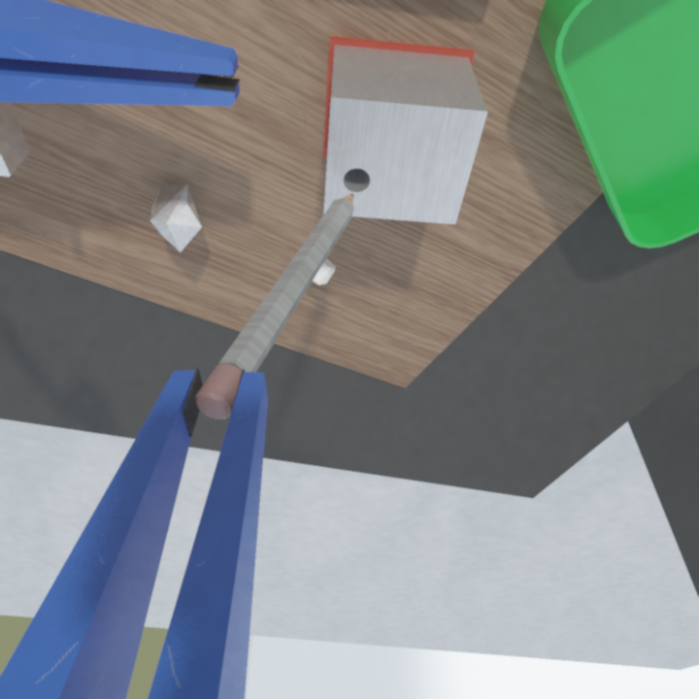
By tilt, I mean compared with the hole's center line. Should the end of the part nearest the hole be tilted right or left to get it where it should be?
left
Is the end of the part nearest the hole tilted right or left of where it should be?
right
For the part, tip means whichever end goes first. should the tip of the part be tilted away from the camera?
no
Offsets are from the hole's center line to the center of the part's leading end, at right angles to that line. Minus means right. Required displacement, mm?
-2 mm
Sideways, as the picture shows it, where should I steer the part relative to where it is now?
Further right
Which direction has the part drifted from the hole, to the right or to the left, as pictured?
It has drifted to the left.
